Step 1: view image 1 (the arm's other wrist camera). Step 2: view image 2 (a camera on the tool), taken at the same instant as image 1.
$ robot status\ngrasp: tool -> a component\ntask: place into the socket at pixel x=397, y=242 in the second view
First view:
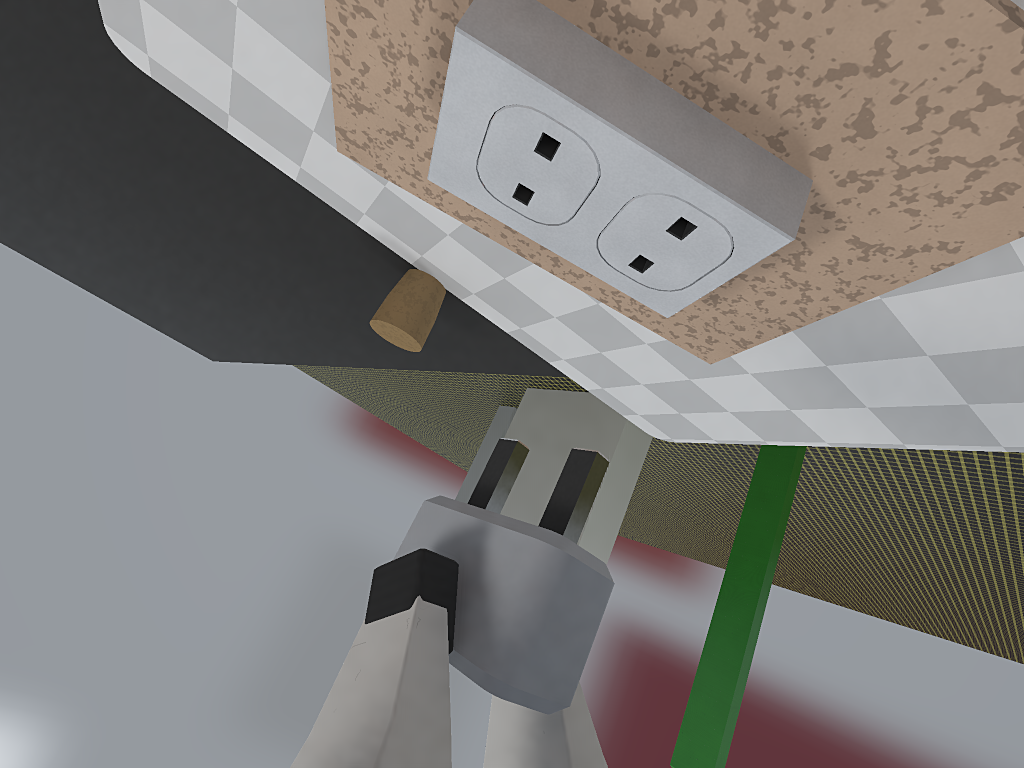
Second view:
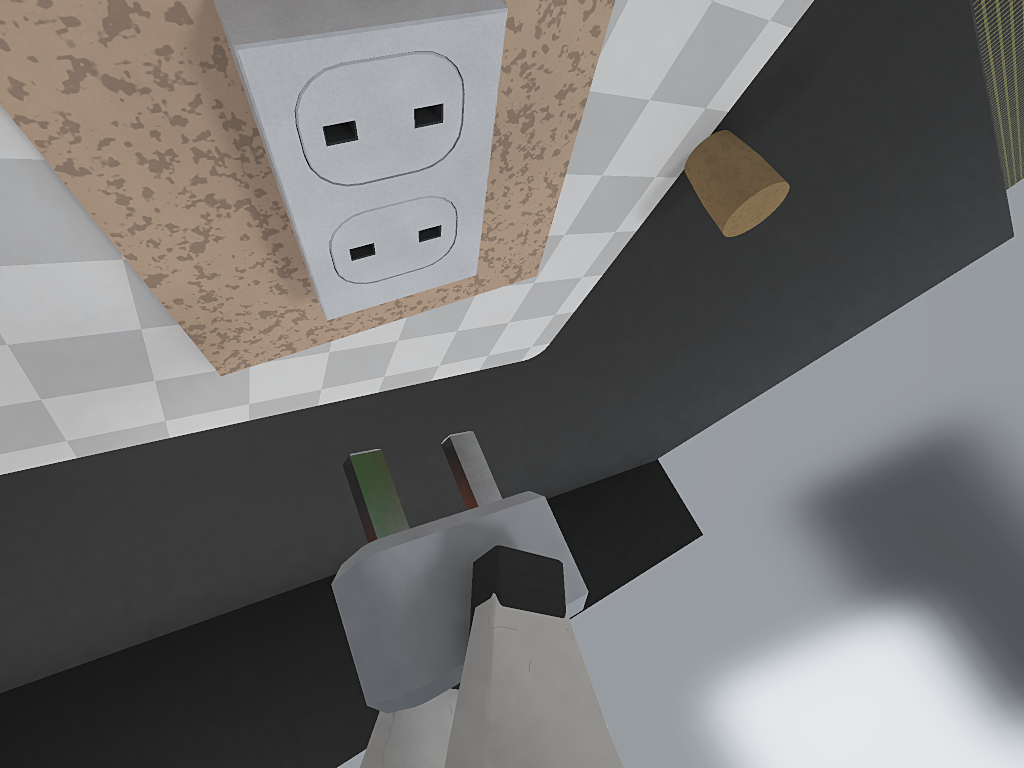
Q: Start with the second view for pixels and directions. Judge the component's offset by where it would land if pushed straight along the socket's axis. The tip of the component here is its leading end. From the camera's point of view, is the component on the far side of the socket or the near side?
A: The near side
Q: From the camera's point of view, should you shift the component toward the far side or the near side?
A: The far side
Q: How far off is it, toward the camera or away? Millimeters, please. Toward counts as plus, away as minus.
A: +32.8 mm
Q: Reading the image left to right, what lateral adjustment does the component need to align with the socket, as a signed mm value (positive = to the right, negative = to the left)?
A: +17.0 mm
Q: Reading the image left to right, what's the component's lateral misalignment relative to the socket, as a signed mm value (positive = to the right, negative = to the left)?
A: -17.0 mm
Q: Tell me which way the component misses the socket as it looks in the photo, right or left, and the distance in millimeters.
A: Left, 17.0 millimeters
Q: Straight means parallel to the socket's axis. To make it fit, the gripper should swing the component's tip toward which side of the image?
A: Left
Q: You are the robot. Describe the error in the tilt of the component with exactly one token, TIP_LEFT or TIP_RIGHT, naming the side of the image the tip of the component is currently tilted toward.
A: TIP_RIGHT
